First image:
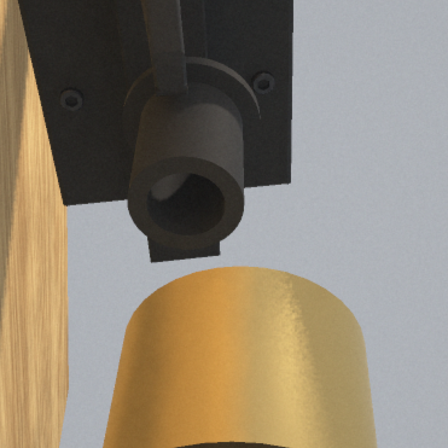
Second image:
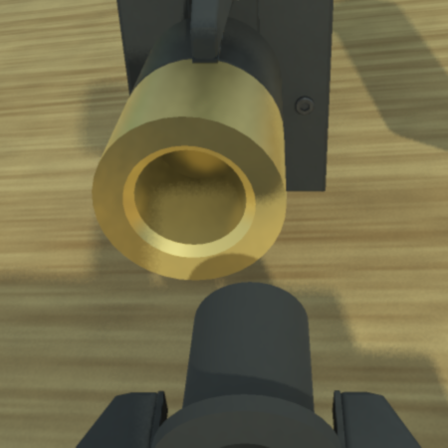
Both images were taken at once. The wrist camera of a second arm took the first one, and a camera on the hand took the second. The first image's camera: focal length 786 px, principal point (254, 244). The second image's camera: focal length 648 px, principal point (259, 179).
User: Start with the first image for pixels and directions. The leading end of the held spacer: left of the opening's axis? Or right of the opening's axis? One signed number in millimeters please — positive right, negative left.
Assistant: -9

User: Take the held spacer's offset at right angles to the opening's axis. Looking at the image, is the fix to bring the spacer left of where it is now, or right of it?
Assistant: The fix is to bring it right.

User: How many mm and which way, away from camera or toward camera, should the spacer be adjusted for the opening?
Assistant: 9 mm away from the camera.

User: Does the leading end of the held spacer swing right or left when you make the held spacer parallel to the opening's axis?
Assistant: Left

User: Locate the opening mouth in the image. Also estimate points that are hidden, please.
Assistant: (244, 355)

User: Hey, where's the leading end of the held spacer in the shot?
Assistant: (185, 205)

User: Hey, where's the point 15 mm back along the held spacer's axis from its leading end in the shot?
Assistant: (190, 143)

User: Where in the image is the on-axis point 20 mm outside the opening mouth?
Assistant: (248, 249)

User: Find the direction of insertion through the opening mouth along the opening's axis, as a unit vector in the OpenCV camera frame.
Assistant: [-0.02, 0.65, -0.76]

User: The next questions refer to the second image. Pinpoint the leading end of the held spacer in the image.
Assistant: (251, 324)

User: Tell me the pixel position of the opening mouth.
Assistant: (189, 204)

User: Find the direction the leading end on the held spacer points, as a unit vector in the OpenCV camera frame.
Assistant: [0.01, -0.55, 0.84]

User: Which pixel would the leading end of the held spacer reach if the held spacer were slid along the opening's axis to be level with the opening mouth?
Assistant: (254, 246)

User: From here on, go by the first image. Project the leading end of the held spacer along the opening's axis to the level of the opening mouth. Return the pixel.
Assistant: (173, 299)
